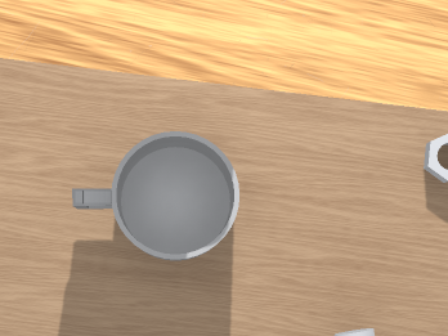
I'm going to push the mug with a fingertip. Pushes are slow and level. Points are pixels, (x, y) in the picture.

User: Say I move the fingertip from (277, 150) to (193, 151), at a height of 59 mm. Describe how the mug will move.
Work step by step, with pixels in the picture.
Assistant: In the picture, it goes mostly left.
The center of mass is at (167, 199).
The push's line passes above the center of mass.
Pushing left, above the center of mass, turns it counterclockwise.
Answer: It slides, and turns counterclockwise by about 20° (seen from above).
